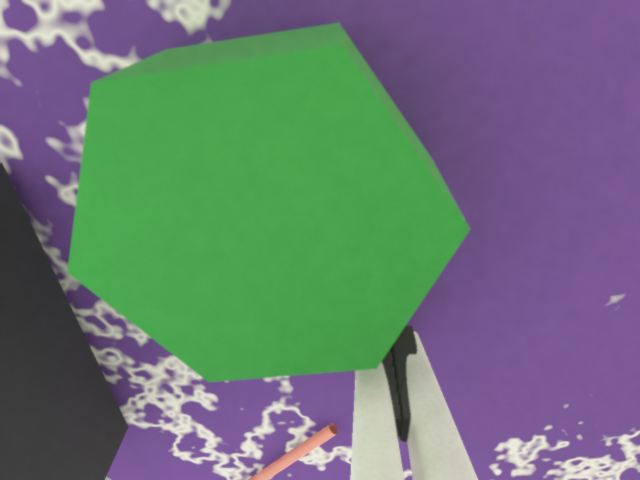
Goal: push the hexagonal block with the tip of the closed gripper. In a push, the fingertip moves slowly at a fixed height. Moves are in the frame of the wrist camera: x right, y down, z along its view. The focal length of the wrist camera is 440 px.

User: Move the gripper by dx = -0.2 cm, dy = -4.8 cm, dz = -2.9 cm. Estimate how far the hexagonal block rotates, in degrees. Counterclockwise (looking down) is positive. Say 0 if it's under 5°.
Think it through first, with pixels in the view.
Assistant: The push goes from (386, 336) to (397, 146).
In the view, it goes mostly up.
The center of mass is at (271, 209). Projected to the push's height, it's at (277, 186).
The push's line passes right of the center of mass.
Pushing up, right of the center of mass, turns it counterclockwise.
Answer: 44

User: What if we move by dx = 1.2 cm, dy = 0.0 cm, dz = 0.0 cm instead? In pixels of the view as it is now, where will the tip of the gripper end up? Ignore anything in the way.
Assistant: (430, 336)

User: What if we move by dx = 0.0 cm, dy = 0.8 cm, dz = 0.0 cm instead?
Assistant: (386, 364)

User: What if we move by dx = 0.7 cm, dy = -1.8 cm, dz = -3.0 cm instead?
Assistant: (439, 282)
